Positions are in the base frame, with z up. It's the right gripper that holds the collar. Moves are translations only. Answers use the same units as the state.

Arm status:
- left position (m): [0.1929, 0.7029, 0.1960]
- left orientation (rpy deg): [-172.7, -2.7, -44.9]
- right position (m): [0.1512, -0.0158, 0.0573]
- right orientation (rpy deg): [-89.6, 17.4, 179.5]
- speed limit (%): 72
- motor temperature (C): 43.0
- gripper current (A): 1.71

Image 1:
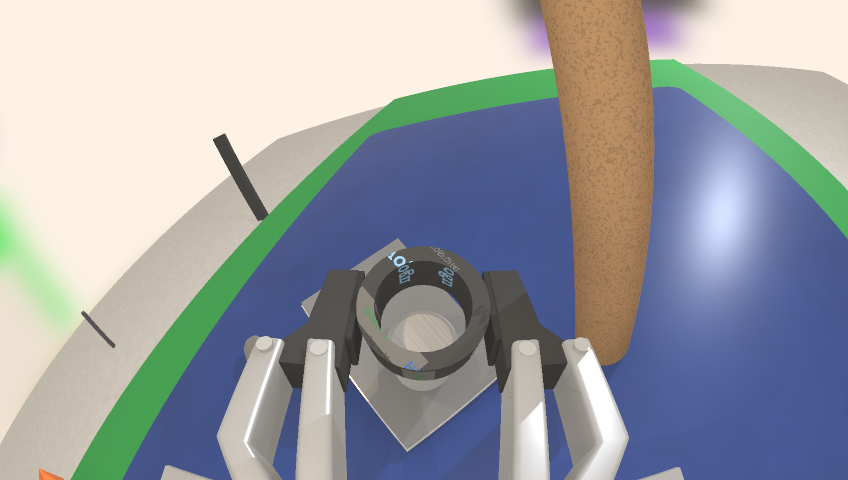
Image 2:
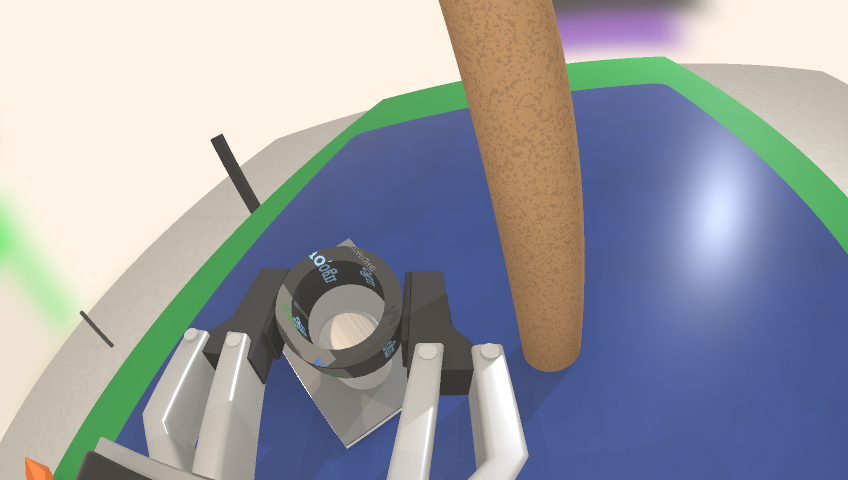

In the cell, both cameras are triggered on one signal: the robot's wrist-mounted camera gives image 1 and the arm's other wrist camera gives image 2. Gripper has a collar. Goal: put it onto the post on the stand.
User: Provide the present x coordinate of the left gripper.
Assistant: 0.1929 m
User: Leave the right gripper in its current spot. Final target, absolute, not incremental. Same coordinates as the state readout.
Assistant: [0.1512, -0.0158, 0.0573]
